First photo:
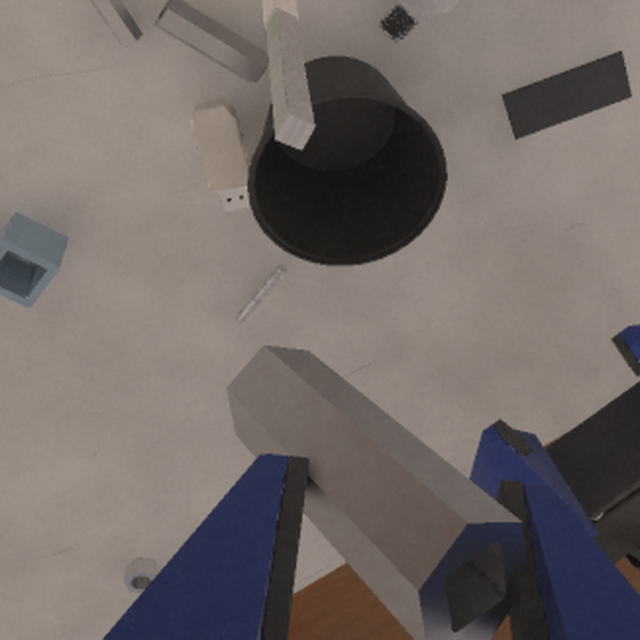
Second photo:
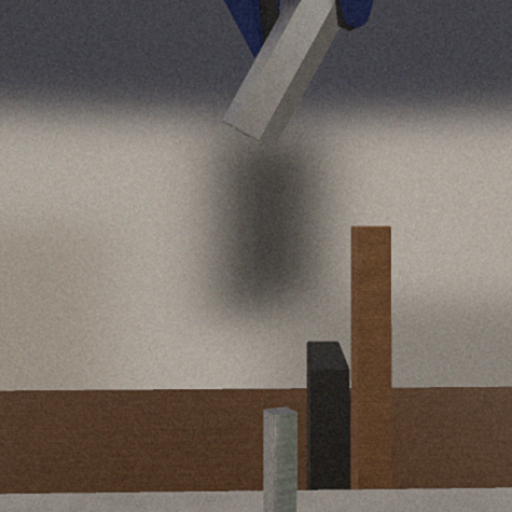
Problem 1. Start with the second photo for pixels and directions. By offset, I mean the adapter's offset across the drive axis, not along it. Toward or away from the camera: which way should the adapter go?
Toward the camera

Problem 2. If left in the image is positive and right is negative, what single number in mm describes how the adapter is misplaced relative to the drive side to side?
+8 mm

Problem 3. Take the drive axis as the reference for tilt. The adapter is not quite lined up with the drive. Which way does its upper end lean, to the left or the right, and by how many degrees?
To the right, 29°

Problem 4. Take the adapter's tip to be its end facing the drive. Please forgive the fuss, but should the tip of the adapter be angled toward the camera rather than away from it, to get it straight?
Yes

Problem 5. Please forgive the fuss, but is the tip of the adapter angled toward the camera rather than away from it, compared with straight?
No

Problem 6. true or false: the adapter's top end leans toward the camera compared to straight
true
